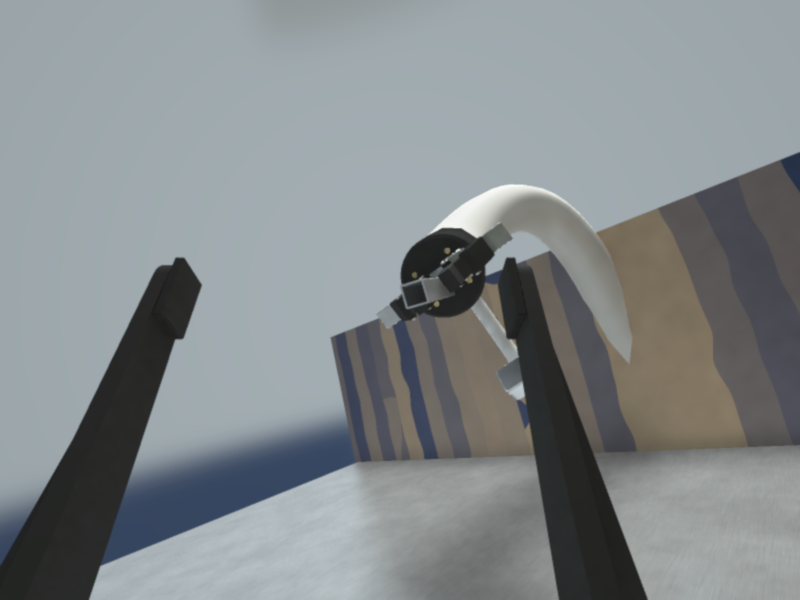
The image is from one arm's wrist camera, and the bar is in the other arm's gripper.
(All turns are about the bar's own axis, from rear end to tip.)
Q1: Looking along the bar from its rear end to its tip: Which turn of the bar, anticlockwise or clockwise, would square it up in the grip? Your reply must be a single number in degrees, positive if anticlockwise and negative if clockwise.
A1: -19
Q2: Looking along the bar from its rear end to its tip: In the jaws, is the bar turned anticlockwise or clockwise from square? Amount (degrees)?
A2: anticlockwise, 19°
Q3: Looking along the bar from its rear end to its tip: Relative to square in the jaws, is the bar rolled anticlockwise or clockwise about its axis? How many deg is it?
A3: anticlockwise, 19°
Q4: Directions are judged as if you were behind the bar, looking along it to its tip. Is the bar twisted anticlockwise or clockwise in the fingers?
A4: anticlockwise
